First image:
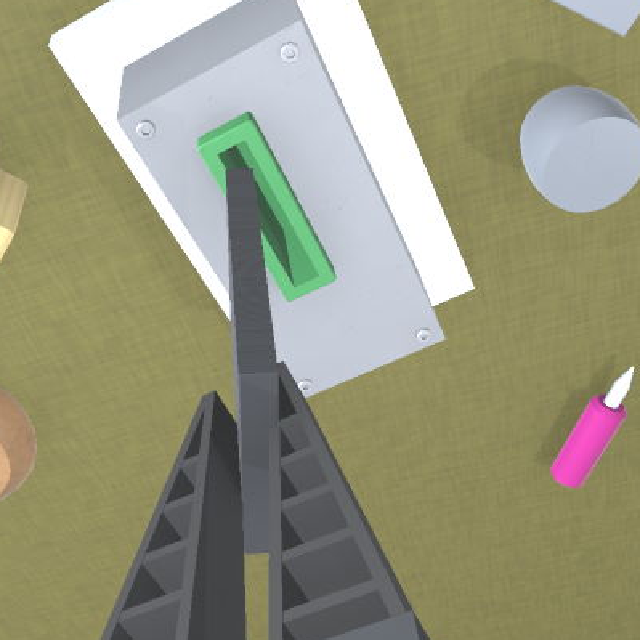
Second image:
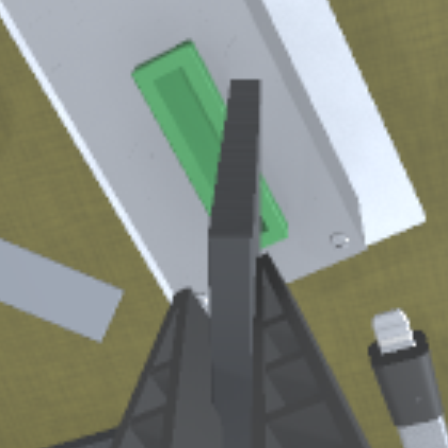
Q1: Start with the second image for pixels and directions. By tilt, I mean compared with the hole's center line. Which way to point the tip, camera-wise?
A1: Away from the camera.

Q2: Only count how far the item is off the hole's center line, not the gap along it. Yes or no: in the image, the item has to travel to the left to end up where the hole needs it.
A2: Yes

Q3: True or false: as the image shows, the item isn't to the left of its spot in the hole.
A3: True

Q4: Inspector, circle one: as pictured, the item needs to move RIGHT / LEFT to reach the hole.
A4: Left

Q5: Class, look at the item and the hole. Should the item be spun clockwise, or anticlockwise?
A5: anticlockwise

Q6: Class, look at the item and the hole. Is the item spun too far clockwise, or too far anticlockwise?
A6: clockwise

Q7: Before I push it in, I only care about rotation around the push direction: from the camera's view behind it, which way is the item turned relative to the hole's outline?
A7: Clockwise

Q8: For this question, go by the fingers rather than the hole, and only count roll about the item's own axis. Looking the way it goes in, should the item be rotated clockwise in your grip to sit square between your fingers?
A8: No

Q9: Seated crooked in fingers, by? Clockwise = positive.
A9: +26°

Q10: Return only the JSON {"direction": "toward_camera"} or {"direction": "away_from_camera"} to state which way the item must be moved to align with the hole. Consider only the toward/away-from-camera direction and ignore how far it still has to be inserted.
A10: {"direction": "away_from_camera"}

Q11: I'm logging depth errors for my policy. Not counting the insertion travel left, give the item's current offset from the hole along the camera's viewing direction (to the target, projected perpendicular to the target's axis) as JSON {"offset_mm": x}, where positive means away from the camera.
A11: {"offset_mm": -2.5}

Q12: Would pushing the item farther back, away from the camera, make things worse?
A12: No
